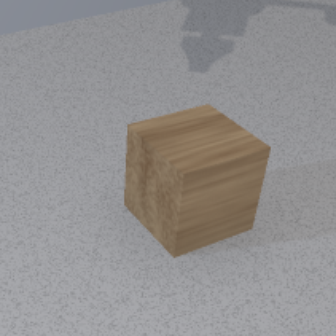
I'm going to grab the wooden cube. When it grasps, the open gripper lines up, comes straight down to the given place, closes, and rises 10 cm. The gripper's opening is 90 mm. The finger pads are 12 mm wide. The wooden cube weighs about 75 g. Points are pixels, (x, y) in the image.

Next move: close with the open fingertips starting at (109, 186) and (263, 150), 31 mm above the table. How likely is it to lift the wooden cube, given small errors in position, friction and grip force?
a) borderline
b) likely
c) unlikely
b
